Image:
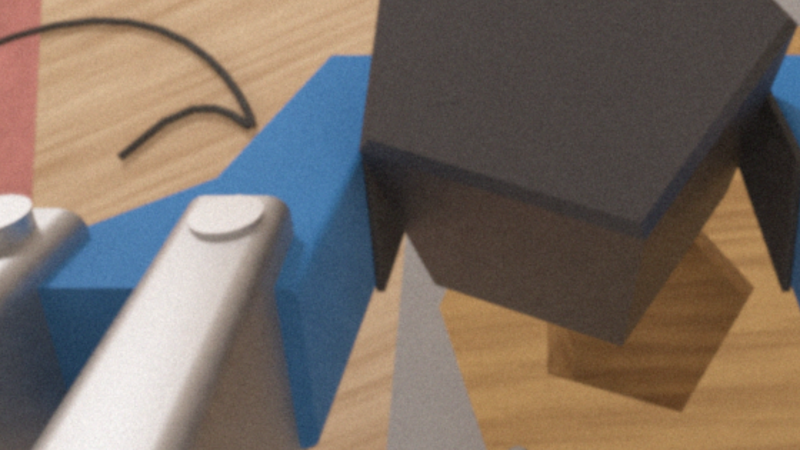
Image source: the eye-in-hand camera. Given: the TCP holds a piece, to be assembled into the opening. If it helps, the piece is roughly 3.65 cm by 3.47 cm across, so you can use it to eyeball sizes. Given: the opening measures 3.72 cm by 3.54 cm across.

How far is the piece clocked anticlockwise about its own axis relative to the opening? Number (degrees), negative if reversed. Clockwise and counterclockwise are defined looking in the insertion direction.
-1
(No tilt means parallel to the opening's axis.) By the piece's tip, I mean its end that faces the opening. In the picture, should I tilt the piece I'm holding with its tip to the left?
No
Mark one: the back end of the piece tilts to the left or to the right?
right
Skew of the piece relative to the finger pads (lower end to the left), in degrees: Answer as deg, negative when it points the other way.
0
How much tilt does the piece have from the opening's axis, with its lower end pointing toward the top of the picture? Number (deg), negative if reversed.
2
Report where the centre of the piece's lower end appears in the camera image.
[569, 195]
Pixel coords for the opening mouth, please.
[637, 297]
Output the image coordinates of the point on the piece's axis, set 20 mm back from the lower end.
[567, 126]
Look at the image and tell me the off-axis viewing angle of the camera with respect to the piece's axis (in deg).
20
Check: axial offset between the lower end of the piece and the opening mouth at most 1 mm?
no
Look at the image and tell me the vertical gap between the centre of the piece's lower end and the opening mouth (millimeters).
47.0
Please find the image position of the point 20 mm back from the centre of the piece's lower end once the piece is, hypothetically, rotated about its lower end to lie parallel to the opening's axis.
[522, 124]
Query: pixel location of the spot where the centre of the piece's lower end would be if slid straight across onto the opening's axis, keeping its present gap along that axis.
[569, 195]
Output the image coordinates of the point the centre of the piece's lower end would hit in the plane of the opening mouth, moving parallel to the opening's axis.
[637, 296]
